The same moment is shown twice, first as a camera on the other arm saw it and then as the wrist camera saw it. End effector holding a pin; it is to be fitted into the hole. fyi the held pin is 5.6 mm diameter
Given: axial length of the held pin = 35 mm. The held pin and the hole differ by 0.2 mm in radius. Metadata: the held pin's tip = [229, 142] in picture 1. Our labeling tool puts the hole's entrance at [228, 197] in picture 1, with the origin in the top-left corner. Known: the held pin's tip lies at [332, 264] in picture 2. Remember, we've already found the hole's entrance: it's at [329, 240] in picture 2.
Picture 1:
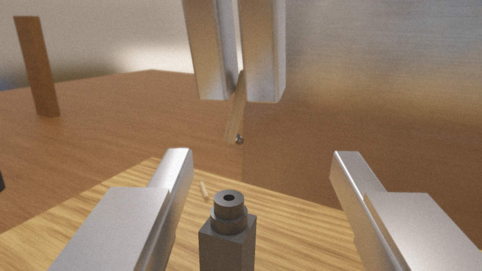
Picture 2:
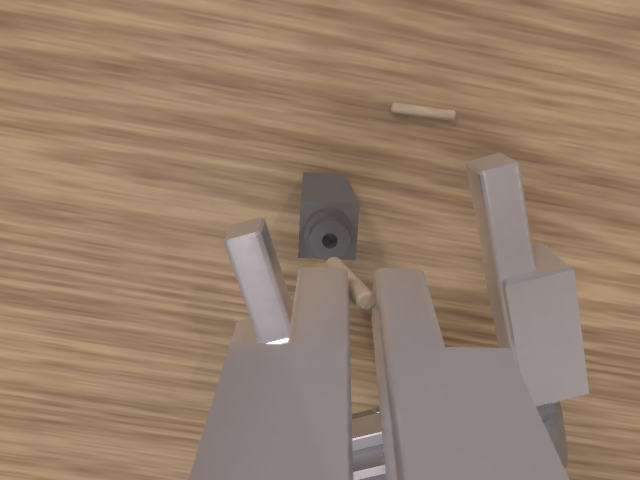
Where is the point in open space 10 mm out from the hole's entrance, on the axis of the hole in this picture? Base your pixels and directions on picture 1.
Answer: [229, 180]
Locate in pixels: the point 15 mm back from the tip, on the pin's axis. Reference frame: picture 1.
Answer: [236, 113]
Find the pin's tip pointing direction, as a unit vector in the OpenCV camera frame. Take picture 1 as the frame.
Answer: [-0.23, 0.88, 0.41]
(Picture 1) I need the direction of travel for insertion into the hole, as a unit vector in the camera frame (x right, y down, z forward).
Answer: [-0.02, 0.93, 0.36]
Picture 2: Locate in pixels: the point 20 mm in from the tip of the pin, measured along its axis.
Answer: [350, 284]
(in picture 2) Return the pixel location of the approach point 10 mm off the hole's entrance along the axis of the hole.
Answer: [330, 247]
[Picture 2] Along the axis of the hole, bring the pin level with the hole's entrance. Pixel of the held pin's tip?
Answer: [329, 240]
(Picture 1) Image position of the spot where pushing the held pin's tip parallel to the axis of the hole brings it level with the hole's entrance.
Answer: [228, 197]
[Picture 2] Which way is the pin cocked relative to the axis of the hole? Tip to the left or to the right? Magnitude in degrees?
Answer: 13 degrees left
